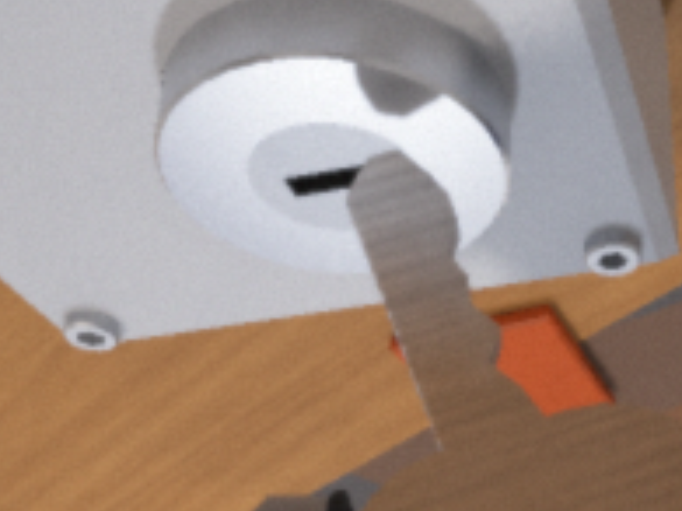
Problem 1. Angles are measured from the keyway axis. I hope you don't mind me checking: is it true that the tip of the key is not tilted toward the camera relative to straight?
Yes
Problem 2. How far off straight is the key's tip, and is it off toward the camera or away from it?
9°, away from the camera
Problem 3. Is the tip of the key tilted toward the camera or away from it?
away
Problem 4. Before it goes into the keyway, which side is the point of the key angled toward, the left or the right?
It's angled toward the left.
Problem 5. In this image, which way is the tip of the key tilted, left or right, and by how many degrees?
Left, 19 degrees
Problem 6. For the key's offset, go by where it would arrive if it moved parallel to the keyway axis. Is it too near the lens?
Yes
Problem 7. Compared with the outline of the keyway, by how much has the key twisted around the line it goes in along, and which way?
Clockwise, 13°.
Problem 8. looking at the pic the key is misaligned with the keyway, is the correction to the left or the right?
to the left
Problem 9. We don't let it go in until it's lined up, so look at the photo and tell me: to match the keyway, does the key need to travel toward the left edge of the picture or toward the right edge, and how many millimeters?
Toward the left edge, 3.5 mm
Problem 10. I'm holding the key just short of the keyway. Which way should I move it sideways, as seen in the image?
Left.
